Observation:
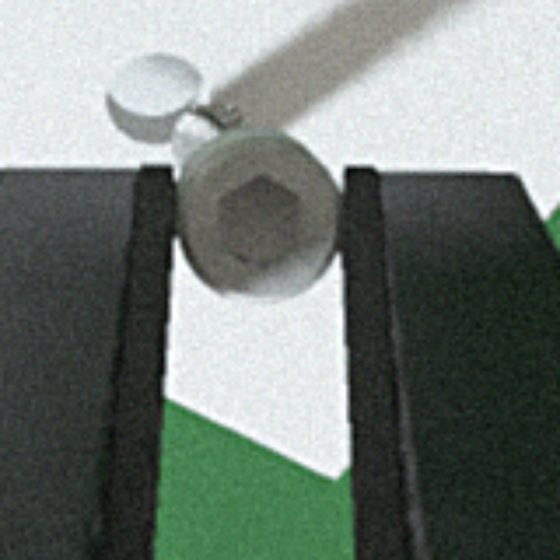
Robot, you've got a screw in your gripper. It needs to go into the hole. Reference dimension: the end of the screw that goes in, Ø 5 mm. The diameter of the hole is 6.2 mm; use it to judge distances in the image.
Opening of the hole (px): (157, 99)
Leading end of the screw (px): (212, 142)
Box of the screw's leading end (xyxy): [171, 102, 252, 183]
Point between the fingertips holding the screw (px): (258, 202)
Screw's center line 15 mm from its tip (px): (235, 179)
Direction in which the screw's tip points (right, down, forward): [-0.11, -0.08, 0.99]
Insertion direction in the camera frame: [-0.11, -0.43, 0.90]
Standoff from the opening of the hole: 2 mm
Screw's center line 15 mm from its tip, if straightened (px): (235, 278)
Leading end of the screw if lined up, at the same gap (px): (159, 115)
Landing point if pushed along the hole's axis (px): (209, 127)

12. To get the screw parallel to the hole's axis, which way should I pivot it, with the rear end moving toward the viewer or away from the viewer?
Away

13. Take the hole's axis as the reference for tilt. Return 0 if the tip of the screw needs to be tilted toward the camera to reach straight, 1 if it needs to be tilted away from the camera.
0

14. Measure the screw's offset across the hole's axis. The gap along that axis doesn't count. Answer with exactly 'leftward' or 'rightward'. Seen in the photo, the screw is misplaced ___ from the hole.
rightward

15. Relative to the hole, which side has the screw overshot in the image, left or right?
Right

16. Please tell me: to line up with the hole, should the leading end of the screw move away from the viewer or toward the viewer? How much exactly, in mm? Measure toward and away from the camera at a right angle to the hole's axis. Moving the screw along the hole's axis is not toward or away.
Toward, 2 mm

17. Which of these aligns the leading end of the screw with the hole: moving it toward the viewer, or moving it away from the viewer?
Toward

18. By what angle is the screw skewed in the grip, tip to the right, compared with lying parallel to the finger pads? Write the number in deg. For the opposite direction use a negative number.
-5.9
